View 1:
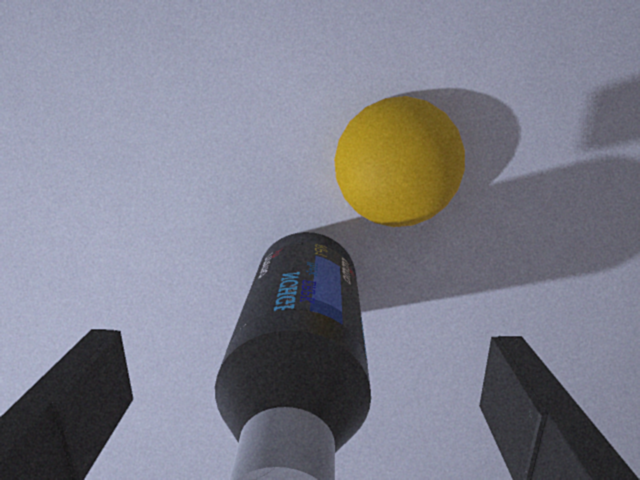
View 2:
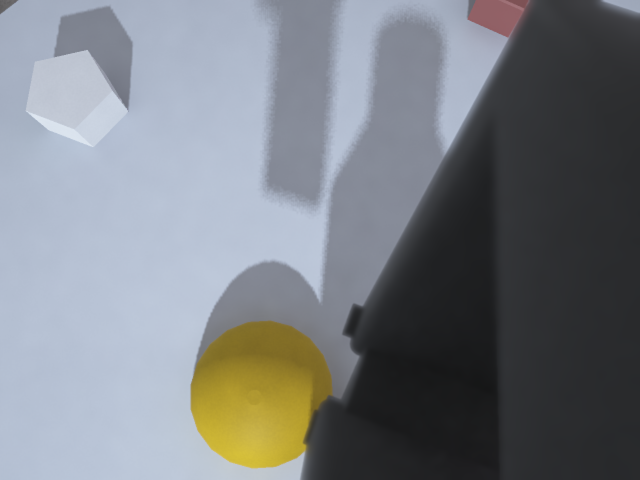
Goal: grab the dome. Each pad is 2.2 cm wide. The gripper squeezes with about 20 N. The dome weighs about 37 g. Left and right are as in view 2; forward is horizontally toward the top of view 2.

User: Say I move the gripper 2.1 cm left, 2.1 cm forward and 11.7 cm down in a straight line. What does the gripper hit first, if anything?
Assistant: The dome
